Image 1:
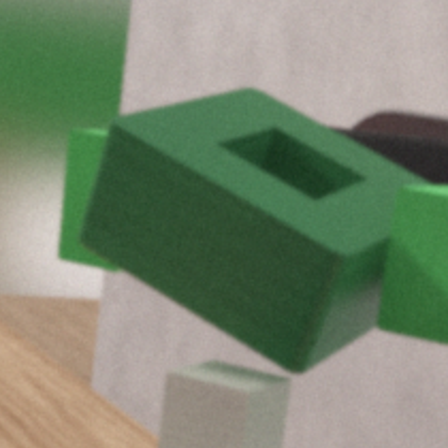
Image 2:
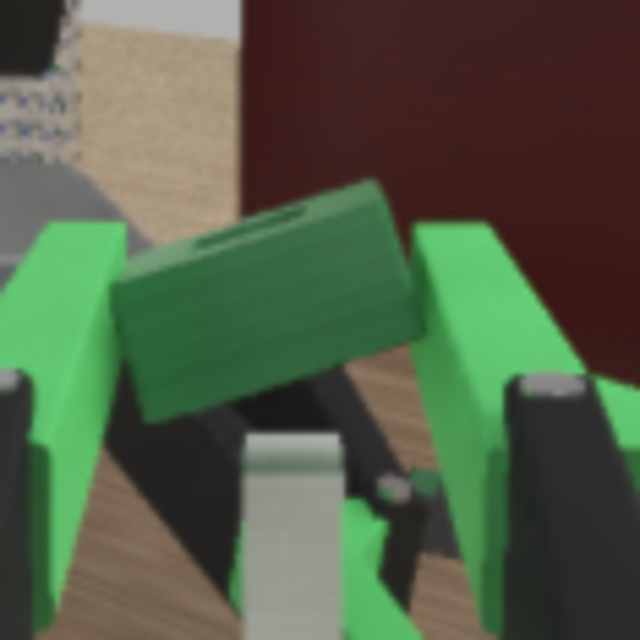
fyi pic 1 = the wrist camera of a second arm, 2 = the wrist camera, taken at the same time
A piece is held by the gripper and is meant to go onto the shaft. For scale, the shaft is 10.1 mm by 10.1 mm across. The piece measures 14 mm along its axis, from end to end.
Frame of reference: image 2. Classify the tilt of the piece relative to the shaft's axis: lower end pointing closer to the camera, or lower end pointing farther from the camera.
Closer
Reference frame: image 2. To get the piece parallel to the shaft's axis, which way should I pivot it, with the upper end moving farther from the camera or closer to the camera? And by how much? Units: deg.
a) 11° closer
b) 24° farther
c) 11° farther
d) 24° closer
a
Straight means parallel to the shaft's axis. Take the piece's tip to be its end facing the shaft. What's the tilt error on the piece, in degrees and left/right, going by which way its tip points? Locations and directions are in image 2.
18° right
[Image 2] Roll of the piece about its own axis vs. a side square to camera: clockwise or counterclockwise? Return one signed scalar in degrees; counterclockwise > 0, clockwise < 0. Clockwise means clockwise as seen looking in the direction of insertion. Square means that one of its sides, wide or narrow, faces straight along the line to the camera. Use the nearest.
-4
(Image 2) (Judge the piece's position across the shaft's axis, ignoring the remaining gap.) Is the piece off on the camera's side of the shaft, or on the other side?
the camera's side
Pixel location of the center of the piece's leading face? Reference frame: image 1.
[253, 274]
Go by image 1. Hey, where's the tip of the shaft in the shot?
[230, 375]
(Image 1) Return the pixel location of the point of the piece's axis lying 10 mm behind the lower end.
[282, 193]
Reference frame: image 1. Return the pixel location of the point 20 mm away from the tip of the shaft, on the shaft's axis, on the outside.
[254, 191]
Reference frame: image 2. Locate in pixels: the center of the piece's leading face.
[289, 356]
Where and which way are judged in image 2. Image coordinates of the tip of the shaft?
[293, 452]
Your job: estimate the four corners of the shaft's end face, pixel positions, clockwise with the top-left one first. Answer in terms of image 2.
[245, 432], [339, 433], [343, 474], [243, 473]
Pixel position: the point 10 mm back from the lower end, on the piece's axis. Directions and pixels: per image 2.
[259, 263]
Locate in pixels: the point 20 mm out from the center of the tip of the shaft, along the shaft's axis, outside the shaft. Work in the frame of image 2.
[295, 269]
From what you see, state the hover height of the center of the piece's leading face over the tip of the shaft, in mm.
11 mm
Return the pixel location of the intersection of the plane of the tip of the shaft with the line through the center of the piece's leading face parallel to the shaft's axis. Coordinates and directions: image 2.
[288, 457]
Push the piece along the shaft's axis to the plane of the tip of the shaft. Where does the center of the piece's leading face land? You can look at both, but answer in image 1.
[240, 374]
